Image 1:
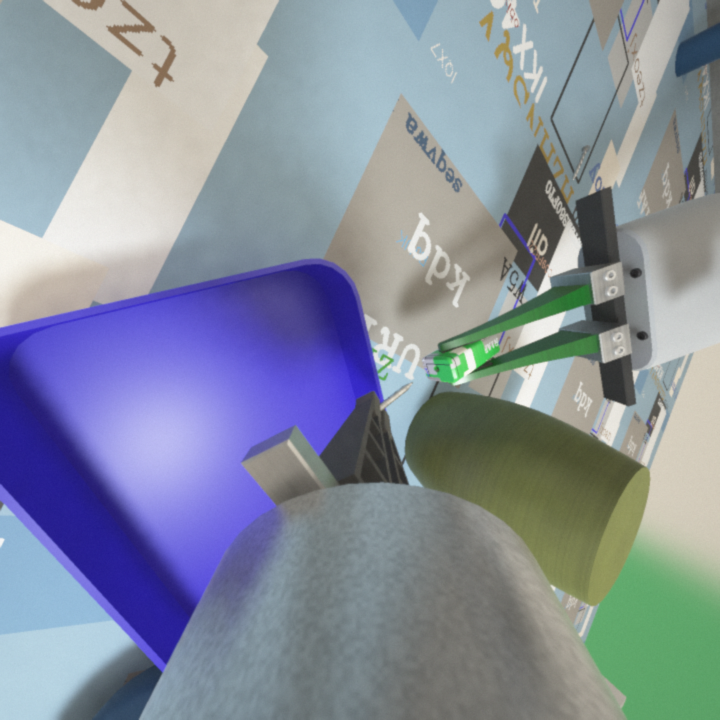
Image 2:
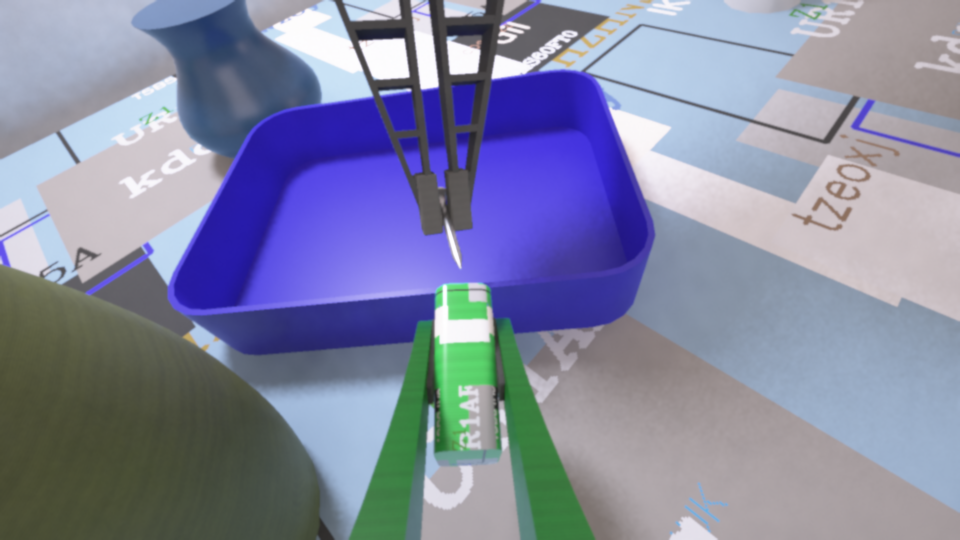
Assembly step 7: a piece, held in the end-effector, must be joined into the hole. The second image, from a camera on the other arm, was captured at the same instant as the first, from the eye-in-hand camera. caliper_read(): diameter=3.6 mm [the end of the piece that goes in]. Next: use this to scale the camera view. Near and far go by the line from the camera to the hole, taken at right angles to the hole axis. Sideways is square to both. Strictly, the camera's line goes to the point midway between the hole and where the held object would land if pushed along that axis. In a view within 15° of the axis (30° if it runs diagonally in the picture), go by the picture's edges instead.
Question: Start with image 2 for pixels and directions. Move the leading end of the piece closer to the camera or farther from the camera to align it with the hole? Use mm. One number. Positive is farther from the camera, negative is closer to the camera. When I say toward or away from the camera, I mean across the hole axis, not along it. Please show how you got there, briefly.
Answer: Image 2: leading end at (460, 268), hole at (466, 302)
Image 1: leading end at (413, 381), hole at (436, 368)
Let g be the gap along the axis, d the offset away from image 2's camera, and s the offset to the right in image 2
s ≈ -1.4 mm
In image 2 it looks 10.9 mm out along the axis: 0.87 g - 0.48 d = 10.9
In image 1 it looks 14.3 mm out along the axis: 0.76 g + 0.58 d - 0.28 s = 14.3
Solving: g = 15.0 mm, d = 4.4 mm
Answer: -4.4
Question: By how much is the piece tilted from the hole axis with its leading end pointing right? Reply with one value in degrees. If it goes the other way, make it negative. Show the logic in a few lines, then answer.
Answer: Leading end at (460, 268)
30 mm back along its center line: (444, 211)
If it were straight, that would be at (458, 200)
The difference has a component of 15.1 px left
At about 2.71 px/mm, that's 15.1 / 2.71 = 5.6 mm
Its back end leans asin(5.6 / 30) = 11° that way, so its leading end points right
Answer: 11
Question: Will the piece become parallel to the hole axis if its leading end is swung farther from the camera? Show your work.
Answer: Leading end at (460, 268)
30 mm back along its center line: (444, 211)
If it were straight, that would be at (458, 200)
The difference has a component of 8.7 px farther from the camera
At about 1.86 px/mm, that's 8.7 / 1.86 = 4.7 mm
Its back end leans asin(4.7 / 30) = 9° that way, so its leading end points closer to the camera
Answer: yes
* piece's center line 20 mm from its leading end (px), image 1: (385, 403)
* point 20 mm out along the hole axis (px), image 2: (464, 247)
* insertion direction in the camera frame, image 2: [0.05, 0.83, -0.55]
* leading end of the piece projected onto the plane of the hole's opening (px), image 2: (461, 309)
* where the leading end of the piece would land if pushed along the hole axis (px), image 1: (431, 370)
